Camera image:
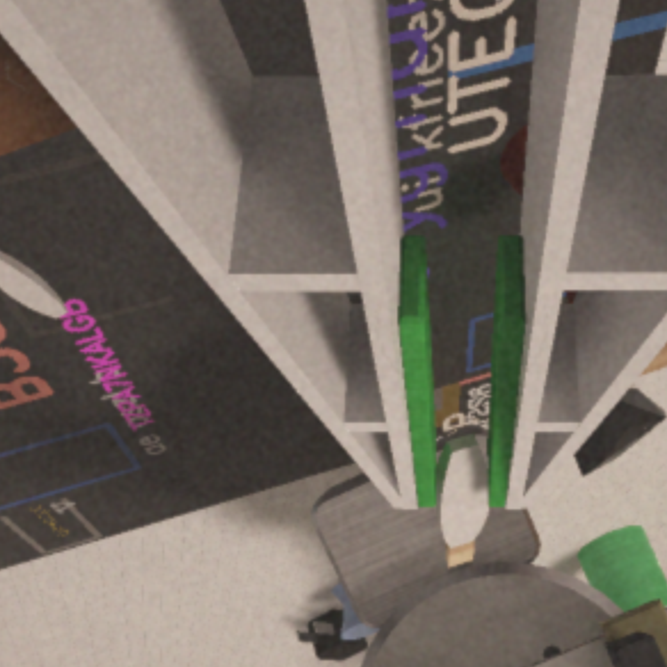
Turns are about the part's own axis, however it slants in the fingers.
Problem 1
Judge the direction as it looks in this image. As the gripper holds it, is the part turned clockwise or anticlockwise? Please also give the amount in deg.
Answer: 19.5° anticlockwise
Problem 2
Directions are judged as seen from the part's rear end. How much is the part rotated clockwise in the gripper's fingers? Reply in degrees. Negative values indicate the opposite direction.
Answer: -19.5
